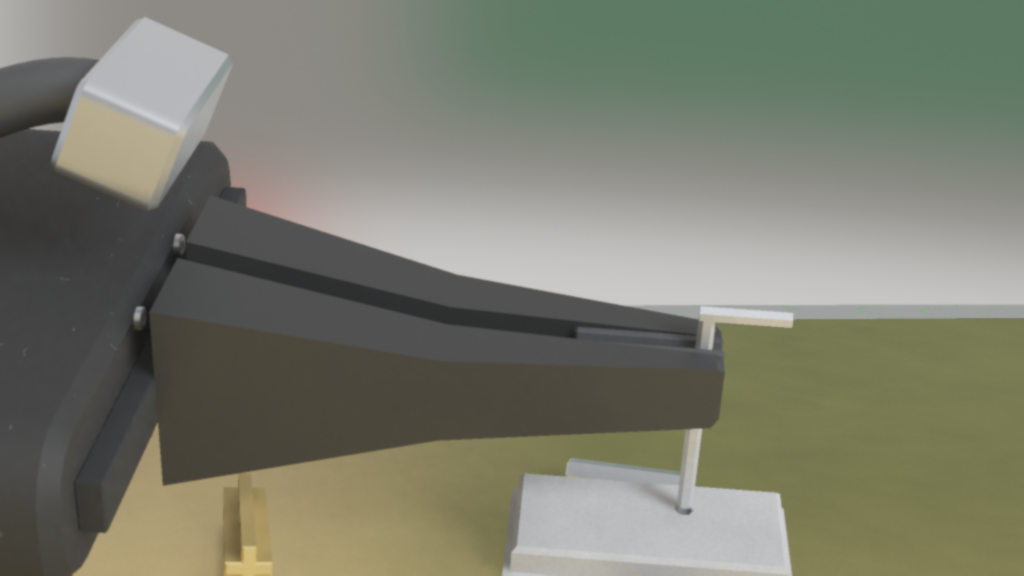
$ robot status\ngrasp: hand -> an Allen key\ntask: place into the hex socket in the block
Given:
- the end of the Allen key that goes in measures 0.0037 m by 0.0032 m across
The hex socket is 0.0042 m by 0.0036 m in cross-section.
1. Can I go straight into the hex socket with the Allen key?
Yes. It's lined up and straight, so guide it straight in.
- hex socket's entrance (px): (683, 509)
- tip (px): (684, 504)
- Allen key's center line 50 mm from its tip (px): (706, 325)
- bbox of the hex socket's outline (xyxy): [675, 504, 692, 514]
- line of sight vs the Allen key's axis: 53°
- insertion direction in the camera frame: [-0.04, 0.87, 0.49]
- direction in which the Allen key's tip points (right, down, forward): [-0.04, 0.87, 0.50]
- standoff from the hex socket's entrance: 1.2 mm
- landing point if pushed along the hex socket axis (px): (683, 509)
